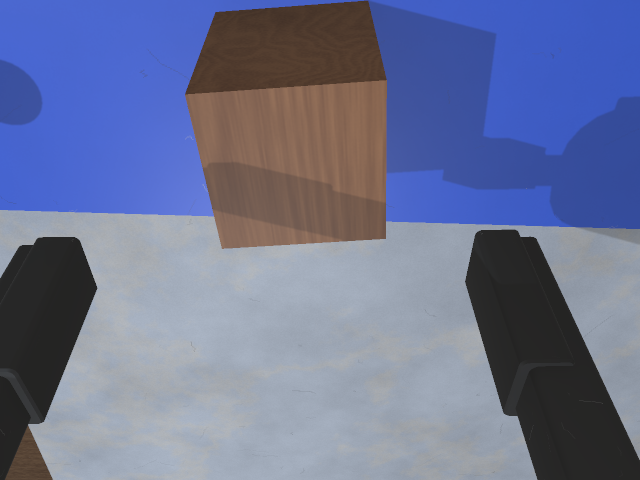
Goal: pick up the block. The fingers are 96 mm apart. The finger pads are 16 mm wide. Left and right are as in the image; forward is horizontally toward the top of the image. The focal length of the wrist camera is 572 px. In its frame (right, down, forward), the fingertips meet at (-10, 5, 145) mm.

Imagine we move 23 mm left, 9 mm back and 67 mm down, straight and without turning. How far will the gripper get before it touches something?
About 51 mm

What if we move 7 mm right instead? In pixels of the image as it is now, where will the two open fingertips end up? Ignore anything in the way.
(115, 263) and (495, 257)

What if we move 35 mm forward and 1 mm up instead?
(43, 145) and (499, 138)

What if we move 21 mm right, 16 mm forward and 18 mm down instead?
(176, 169) and (547, 163)

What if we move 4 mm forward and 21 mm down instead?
(108, 201) and (455, 195)

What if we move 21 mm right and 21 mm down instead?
(188, 213) and (530, 207)
